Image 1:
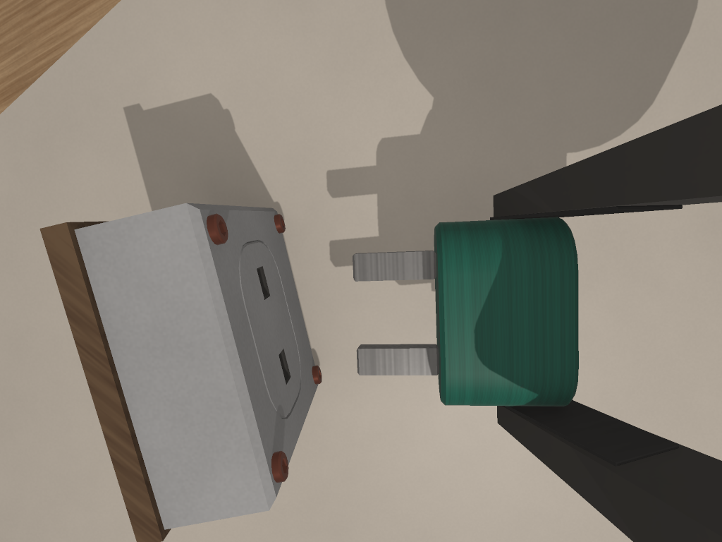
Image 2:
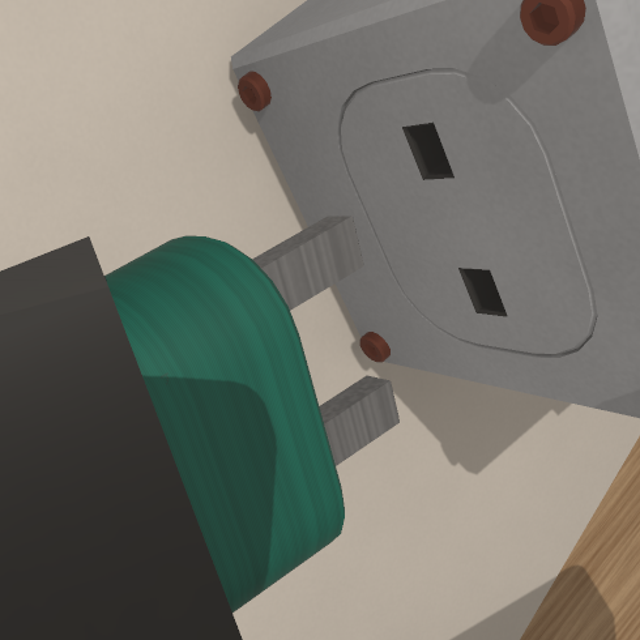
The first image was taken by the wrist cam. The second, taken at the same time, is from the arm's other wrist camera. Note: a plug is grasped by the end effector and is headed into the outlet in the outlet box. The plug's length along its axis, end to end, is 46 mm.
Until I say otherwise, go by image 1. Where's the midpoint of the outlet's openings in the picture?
(274, 324)
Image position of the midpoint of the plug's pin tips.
(355, 313)
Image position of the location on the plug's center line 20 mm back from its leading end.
(442, 312)
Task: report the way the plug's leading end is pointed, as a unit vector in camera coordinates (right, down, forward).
[-0.99, 0.03, 0.14]
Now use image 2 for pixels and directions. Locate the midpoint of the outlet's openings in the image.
(456, 225)
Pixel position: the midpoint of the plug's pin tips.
(368, 321)
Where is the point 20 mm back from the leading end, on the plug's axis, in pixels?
(246, 398)
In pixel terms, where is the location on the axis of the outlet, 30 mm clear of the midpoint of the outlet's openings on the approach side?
(291, 359)
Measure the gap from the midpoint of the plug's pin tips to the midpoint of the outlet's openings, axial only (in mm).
21.3
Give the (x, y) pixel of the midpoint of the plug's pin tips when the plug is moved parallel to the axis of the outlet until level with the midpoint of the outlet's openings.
(489, 222)
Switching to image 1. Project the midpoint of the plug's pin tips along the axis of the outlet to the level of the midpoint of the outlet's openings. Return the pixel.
(269, 332)
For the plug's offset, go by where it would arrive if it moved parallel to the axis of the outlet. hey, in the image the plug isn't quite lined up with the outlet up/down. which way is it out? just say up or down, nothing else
down
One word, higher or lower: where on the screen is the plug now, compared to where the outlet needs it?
lower
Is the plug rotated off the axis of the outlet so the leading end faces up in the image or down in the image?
up
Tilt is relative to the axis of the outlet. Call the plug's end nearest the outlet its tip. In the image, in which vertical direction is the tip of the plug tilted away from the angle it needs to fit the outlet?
Up
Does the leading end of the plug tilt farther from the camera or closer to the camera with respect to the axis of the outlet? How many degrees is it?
3 degrees farther
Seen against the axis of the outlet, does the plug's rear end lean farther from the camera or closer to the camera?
closer
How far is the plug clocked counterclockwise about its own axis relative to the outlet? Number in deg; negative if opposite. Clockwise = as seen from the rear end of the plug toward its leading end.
-3
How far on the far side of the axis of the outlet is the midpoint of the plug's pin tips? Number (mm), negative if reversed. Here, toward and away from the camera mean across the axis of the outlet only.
-5.4
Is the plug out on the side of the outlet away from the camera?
No
